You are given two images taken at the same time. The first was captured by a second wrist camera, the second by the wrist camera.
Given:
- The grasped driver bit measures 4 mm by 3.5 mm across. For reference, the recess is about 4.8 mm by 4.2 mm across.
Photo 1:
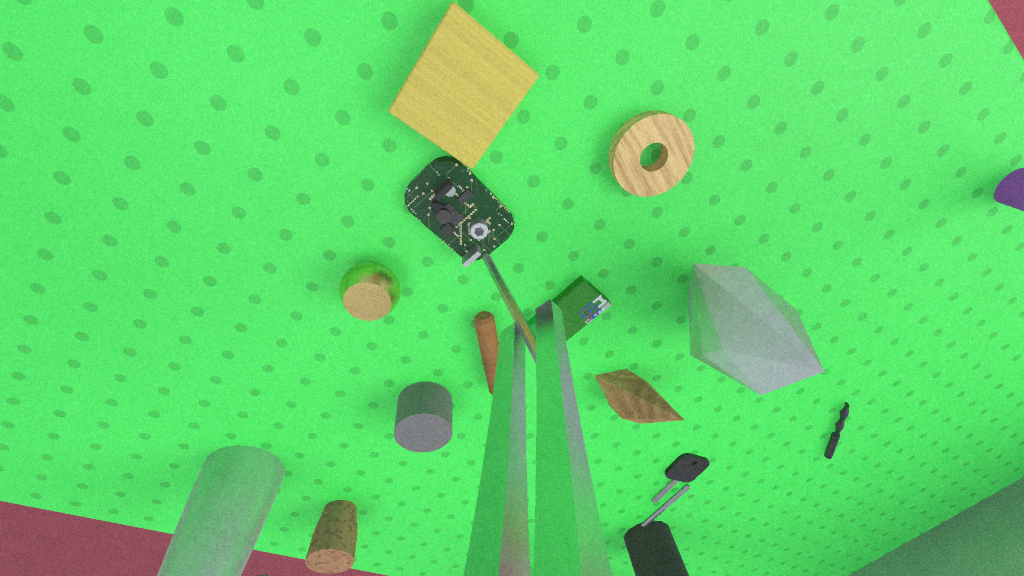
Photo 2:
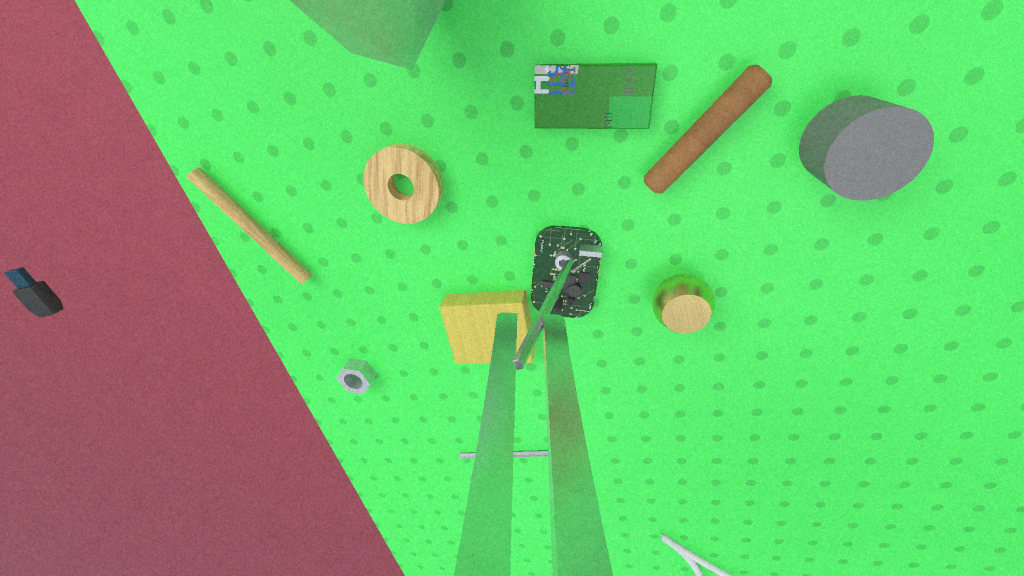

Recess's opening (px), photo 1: [479, 231]
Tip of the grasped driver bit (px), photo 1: [486, 257]
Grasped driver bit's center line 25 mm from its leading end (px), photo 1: [500, 283]
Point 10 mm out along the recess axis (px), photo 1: [480, 241]
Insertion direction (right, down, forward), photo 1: [-0.12, -0.54, 0.83]
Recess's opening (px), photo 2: [563, 263]
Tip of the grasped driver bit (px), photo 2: [569, 263]
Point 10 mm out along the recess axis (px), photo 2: [561, 273]
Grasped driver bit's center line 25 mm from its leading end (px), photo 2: [557, 287]
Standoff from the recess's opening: 11.5 mm
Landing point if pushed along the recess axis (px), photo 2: [571, 251]
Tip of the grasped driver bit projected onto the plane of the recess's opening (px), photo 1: [484, 245]
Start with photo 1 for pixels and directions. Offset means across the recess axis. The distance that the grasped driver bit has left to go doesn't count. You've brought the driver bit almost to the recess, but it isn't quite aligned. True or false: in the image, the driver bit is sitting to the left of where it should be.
False
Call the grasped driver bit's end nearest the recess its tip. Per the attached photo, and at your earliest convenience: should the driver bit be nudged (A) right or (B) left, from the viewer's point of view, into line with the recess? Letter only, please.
B
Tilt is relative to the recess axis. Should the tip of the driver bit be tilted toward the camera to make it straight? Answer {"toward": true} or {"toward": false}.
{"toward": true}
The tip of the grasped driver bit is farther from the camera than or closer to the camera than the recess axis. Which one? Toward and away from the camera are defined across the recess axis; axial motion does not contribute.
Farther
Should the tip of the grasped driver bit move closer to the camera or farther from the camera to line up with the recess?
Closer
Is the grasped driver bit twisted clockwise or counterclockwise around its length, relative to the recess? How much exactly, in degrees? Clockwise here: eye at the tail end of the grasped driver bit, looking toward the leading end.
Unclear from this view: somewhere between 8° clockwise and 22° counterclockwise. A closer look or another angle would help.
